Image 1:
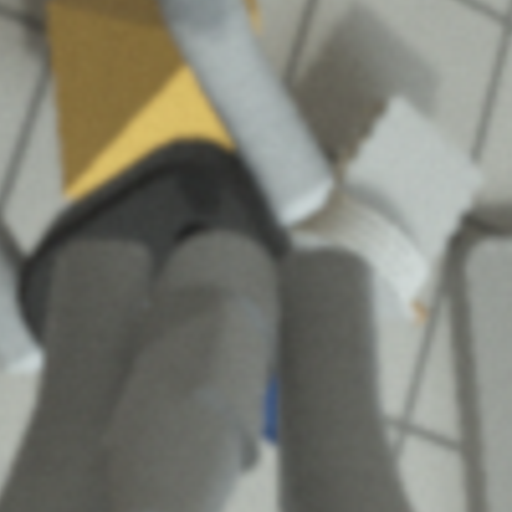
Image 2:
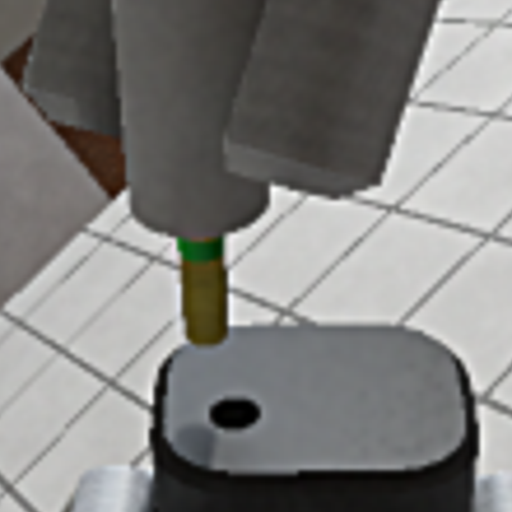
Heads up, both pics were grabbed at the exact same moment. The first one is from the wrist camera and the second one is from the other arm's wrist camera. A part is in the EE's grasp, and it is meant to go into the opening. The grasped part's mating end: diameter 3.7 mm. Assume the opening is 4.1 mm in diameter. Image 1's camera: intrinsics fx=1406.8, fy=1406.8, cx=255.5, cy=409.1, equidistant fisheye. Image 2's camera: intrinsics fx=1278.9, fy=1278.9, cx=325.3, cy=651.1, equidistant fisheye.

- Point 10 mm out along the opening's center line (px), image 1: [191, 261]
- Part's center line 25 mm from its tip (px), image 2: [193, 59]
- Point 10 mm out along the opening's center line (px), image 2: [230, 315]
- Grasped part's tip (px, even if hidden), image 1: [226, 264]

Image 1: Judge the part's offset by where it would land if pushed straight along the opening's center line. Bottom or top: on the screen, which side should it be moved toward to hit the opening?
top

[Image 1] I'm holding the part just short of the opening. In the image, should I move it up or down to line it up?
up

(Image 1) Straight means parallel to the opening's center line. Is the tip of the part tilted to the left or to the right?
The tip is tilted to the right.
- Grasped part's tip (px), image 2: [206, 333]
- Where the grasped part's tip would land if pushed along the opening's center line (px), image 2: [210, 393]
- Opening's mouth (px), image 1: [194, 240]
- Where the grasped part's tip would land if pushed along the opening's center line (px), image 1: [226, 251]

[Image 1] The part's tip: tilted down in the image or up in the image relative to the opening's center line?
Down
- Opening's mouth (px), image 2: [234, 413]
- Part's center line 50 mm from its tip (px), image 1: [191, 401]
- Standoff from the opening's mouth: 6.3 mm

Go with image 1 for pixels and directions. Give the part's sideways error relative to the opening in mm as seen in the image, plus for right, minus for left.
+3.3 mm
